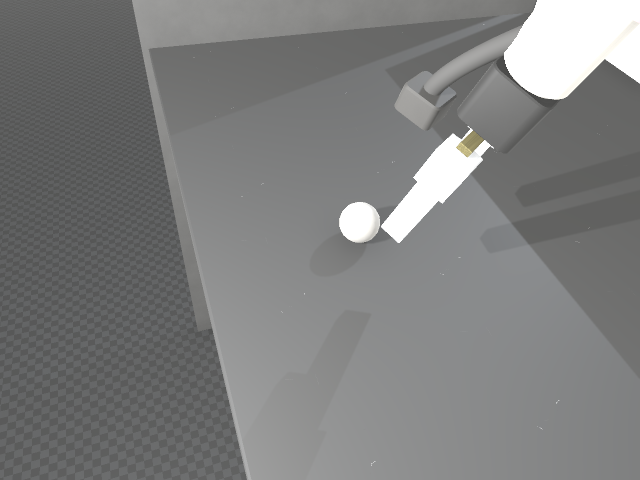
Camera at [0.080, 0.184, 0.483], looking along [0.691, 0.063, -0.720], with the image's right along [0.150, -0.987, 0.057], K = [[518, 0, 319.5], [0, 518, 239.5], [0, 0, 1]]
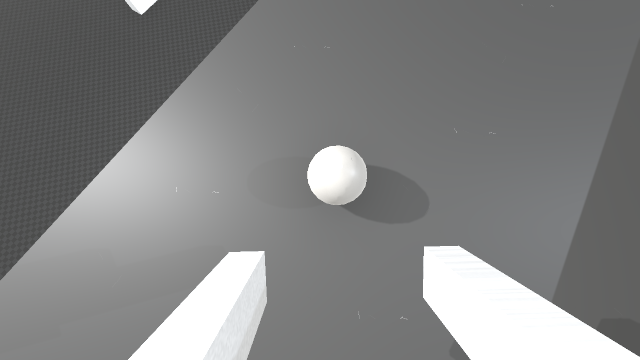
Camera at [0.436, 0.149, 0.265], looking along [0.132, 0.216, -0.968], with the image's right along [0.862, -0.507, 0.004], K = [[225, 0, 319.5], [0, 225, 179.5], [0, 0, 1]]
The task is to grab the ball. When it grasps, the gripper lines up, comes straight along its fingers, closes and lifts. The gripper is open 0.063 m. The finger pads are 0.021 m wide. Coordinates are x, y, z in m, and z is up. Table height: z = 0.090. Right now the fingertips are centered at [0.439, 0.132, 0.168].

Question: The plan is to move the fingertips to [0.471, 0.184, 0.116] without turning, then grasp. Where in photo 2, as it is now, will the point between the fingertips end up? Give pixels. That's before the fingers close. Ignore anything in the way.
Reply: [335, 167]

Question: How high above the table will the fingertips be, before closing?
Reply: 0.026 m

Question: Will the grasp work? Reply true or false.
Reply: true
